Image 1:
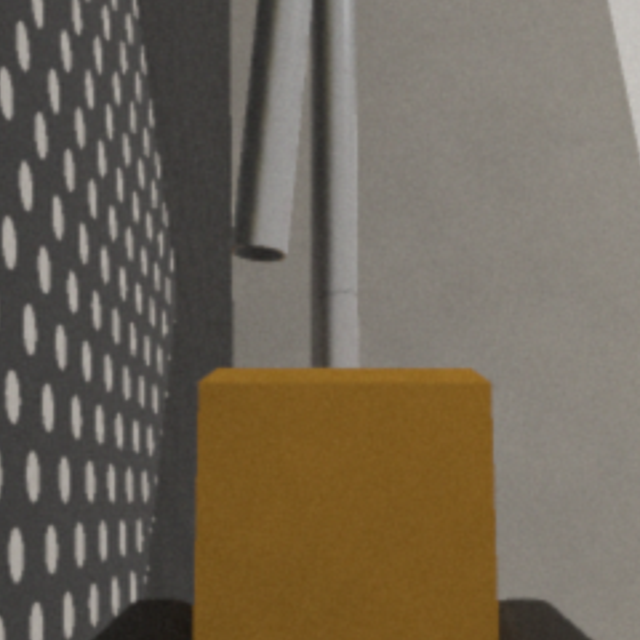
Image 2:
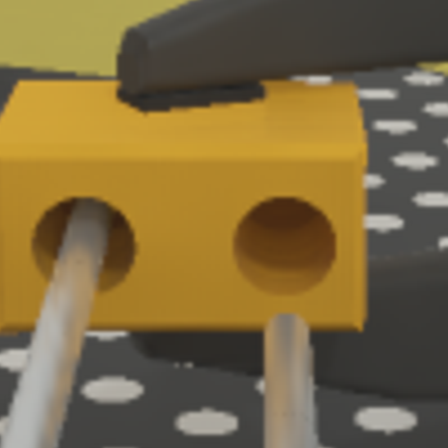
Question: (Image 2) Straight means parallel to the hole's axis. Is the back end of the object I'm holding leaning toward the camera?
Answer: Yes.
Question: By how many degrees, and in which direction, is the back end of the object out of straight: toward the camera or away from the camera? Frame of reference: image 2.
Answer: 5°, toward the camera
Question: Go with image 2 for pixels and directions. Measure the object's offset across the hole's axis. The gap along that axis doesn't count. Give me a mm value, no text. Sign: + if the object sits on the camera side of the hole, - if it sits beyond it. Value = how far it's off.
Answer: -7.2
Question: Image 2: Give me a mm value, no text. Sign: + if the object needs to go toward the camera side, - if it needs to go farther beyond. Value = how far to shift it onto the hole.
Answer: 7.2
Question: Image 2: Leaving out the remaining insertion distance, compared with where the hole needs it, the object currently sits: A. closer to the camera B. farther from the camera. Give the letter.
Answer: B
